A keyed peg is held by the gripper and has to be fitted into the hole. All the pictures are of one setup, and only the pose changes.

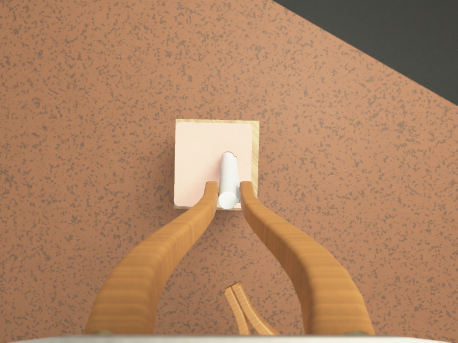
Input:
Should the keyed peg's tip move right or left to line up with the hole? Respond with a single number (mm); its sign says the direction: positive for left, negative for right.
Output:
0
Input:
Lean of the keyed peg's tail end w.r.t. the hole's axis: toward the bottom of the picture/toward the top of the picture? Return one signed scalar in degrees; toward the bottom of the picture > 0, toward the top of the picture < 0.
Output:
+17

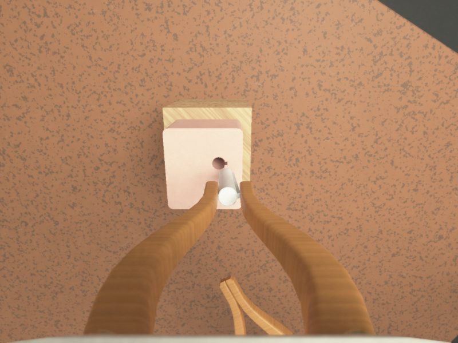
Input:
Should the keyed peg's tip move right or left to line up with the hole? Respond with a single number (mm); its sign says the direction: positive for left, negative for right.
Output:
+6
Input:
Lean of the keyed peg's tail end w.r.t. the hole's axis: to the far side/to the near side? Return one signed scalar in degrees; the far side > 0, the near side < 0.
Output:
-10

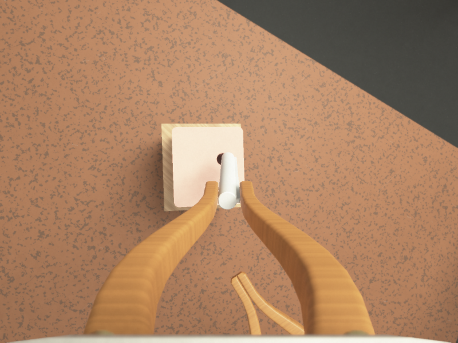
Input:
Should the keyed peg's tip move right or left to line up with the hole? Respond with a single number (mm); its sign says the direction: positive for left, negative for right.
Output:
0
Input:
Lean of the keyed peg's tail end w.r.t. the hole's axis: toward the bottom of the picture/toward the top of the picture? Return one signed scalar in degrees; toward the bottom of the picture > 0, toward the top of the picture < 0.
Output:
+18

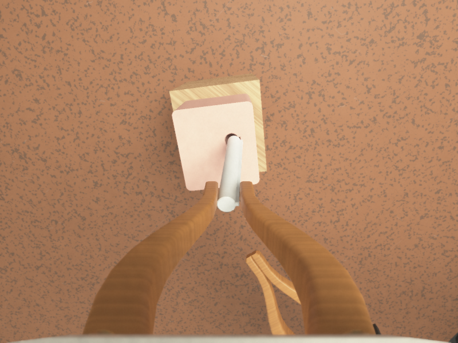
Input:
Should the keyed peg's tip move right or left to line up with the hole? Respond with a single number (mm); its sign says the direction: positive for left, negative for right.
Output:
+2
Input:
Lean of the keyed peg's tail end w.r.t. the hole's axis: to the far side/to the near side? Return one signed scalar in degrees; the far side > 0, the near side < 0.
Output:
+9

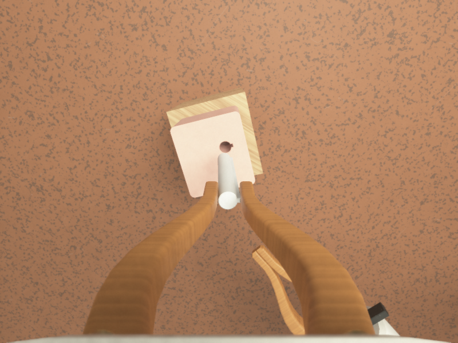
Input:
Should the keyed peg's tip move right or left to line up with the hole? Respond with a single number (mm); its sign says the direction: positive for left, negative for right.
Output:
-1
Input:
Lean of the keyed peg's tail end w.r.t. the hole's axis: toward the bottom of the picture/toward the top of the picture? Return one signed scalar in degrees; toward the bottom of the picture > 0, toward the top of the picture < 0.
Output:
0

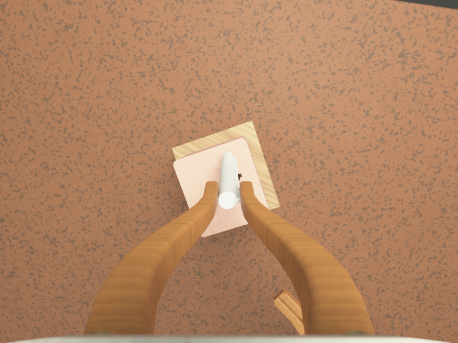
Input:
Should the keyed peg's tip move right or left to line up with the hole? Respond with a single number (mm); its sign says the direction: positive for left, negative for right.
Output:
-4
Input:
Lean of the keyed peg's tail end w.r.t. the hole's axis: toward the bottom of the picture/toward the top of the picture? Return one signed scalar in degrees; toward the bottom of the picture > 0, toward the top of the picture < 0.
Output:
+9

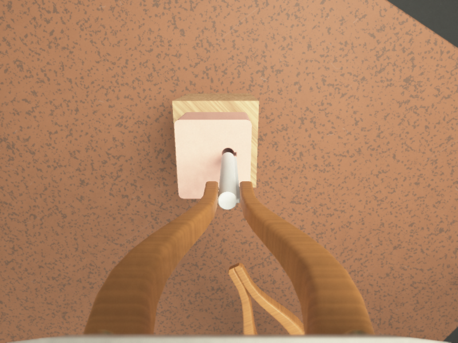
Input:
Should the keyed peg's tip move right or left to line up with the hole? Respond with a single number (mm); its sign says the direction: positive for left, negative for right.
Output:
0
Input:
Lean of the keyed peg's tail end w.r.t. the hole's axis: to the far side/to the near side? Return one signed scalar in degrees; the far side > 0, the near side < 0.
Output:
0
